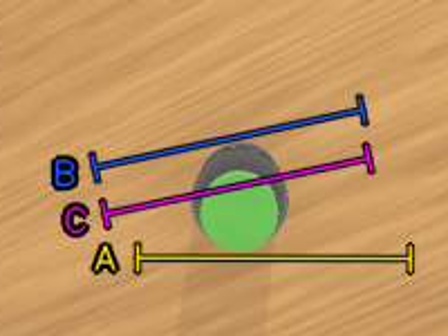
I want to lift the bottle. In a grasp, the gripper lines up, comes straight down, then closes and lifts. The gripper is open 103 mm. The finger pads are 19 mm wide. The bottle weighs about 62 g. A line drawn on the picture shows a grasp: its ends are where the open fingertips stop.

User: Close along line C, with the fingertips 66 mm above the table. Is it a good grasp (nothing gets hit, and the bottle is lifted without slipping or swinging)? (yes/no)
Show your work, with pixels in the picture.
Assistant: Open fingertips: [105, 214] and [368, 158]
Way in: clear.
The fingers overlap it by 20 mm from their tips.
Width at the pads: 32 mm
Once gripped, the pads press on it about 25° from head-on.
Weight: about 62 g
Center of mass: [240, 194], 6 mm horizontally from the middle of where it's gripped
The pads can hold that.
Answer: yes
